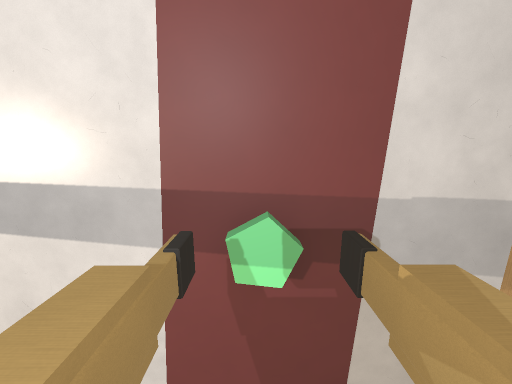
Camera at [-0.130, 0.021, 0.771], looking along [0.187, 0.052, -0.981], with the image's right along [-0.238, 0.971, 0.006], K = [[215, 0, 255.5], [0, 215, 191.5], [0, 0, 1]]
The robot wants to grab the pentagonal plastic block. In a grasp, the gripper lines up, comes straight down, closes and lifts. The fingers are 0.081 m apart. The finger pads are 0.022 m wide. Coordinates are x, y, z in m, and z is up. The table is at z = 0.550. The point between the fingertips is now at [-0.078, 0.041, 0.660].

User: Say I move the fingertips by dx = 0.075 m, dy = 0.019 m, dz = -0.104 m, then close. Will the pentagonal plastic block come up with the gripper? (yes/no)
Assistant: yes

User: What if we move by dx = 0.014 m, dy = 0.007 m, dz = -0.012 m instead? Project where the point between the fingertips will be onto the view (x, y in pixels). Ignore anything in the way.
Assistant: [271, 264]

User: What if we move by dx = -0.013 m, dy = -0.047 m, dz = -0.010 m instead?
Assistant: [193, 205]
